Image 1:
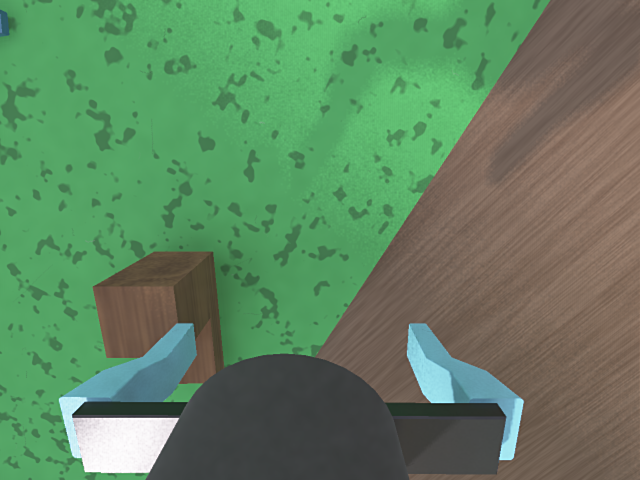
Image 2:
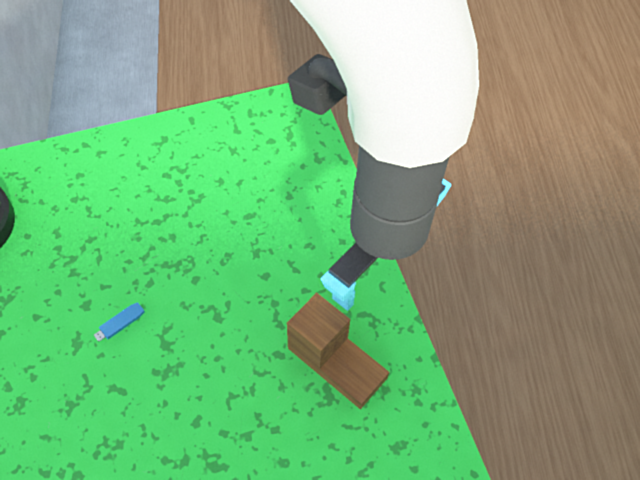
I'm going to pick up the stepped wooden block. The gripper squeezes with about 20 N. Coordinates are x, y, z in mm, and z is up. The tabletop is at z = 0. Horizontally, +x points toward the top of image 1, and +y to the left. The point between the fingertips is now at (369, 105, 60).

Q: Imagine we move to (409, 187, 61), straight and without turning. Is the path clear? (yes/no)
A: yes

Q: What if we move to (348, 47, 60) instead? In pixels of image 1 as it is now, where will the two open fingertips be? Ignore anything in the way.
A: (324, 382) and (530, 383)

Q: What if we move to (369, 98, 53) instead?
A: (215, 331) and (418, 331)

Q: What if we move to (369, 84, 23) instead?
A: (258, 303) and (429, 303)

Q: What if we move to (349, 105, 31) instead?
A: (218, 344) and (391, 344)

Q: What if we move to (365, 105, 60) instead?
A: (195, 347) and (407, 347)

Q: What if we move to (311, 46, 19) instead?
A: (325, 389) and (481, 390)

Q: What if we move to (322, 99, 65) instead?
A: (212, 435) and (415, 436)

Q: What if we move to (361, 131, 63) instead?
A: (133, 359) and (347, 360)
